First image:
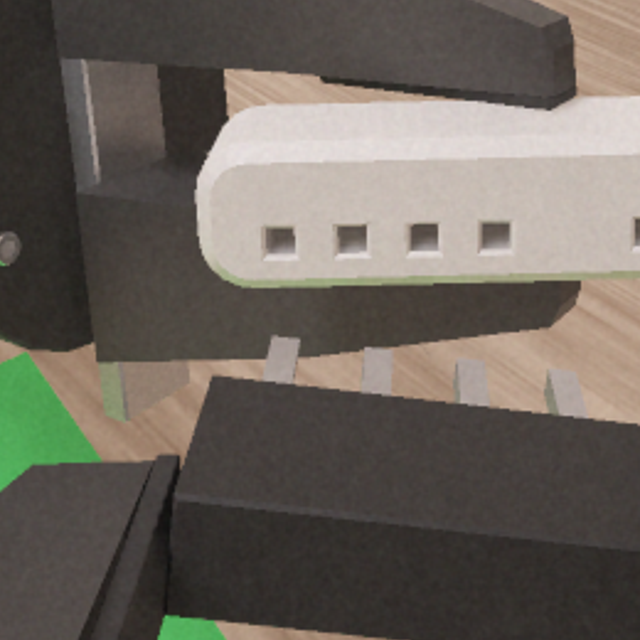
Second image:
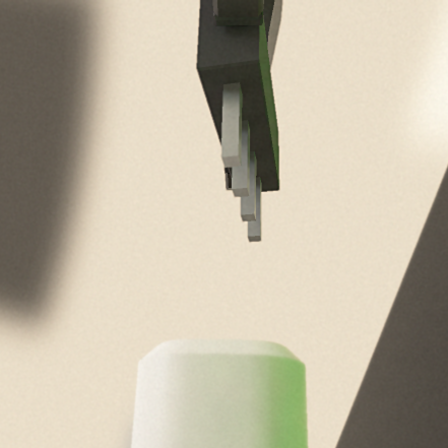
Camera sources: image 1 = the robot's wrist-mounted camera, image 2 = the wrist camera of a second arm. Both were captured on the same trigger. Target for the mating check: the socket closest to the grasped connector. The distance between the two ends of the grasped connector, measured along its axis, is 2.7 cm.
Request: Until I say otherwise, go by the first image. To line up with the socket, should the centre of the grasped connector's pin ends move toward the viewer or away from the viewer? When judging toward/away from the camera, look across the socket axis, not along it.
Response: away
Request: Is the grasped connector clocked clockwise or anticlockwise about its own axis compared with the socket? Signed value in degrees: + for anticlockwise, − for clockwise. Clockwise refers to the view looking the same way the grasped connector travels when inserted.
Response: -9
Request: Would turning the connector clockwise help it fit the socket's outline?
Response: No.
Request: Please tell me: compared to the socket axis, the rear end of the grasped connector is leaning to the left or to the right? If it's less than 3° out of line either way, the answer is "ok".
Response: ok
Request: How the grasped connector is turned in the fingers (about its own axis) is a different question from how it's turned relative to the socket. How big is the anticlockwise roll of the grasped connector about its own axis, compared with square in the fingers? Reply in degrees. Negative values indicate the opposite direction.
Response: -9
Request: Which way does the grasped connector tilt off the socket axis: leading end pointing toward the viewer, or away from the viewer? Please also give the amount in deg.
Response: 0°
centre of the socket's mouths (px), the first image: [388, 240]
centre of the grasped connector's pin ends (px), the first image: [422, 366]
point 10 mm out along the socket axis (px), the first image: [386, 279]
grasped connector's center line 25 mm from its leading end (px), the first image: [427, 561]
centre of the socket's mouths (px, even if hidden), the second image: [245, 375]
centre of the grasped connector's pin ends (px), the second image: [244, 205]
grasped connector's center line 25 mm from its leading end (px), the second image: [246, 84]
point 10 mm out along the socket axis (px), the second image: [246, 306]
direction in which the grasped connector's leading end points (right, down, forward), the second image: [-0.02, 0.95, -0.32]
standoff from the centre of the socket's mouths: 28 mm
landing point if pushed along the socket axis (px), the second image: [242, 379]
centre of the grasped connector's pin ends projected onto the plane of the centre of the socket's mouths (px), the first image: [419, 235]
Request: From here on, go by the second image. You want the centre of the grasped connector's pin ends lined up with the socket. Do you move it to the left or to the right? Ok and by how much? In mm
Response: 0 mm
